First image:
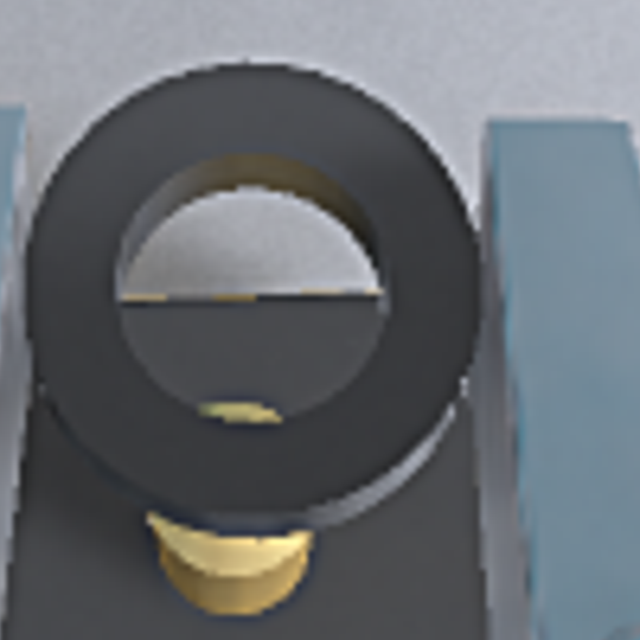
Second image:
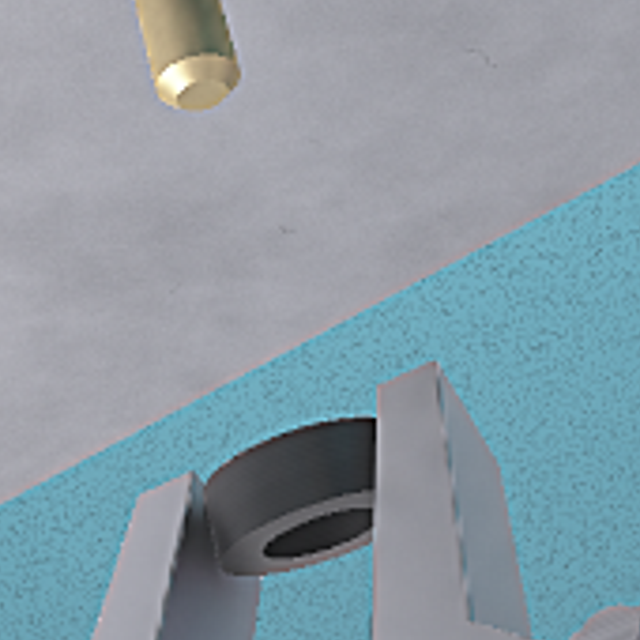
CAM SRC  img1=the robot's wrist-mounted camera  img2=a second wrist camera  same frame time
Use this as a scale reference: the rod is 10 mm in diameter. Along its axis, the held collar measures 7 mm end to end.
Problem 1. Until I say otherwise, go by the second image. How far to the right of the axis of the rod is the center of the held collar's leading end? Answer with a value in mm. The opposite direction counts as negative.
0.5
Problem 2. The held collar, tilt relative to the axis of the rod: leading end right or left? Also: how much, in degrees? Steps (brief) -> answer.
Leading end at [302, 461]
10 mm back along its center line: [330, 558]
If it were straight, that would be at [327, 558]
The difference has a component of 2.2 px right
At about 10.46 px/mm, that's 2.2 / 10.46 = 0.2 mm
Its tail end leans asin(0.2 / 10) = 1° that way, so its leading end points left
Final answer: 1 deg left
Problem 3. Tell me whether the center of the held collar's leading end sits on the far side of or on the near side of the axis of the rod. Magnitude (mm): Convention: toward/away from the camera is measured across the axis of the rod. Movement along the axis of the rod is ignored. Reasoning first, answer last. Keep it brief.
Leading end at [302, 461], rod at [202, 95]
Gap along the axis ≈ 44.2 mm
Pushed straight on, it lands at [211, 111]
Its miss has a component of 17.4 px to the far side
Scale that way ≈ 4.92 px/mm
Offset = 17.4 / 4.92 = 3.5 mm
Final answer: 3.5 mm to the far side
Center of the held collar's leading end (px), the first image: [251, 317]
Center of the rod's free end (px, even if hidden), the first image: [233, 485]
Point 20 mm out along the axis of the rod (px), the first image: [233, 447]
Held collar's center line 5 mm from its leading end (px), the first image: [251, 296]
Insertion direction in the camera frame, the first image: [0.05, 0.24, 0.97]
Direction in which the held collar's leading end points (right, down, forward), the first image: [0.05, 0.30, 0.95]
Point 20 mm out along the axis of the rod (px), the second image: [240, 242]
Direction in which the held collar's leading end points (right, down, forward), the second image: [-0.31, -0.80, 0.51]
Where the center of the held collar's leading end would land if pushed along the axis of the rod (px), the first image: [247, 424]
